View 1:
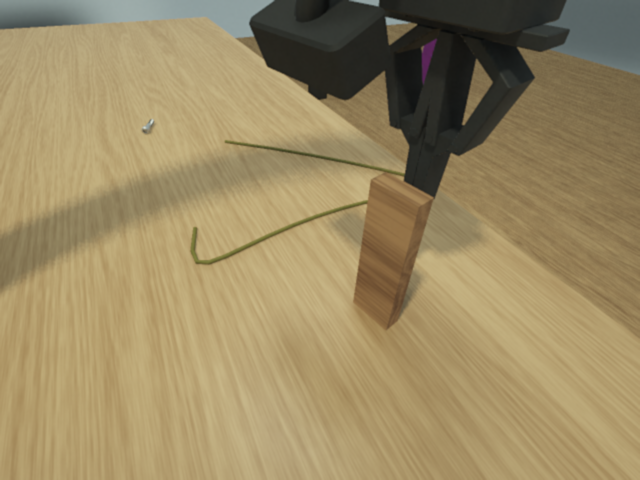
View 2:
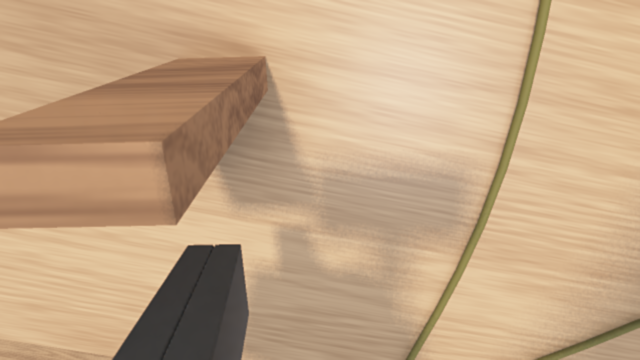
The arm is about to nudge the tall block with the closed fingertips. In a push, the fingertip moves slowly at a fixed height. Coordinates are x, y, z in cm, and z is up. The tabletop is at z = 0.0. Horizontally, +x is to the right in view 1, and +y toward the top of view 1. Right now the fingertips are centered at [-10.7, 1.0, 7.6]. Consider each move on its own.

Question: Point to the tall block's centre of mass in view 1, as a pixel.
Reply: [386, 259]

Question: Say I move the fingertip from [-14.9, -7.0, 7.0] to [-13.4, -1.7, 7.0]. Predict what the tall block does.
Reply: It starts to tip over.

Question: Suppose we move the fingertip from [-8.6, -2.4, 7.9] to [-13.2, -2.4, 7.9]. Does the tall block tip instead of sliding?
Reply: Yes
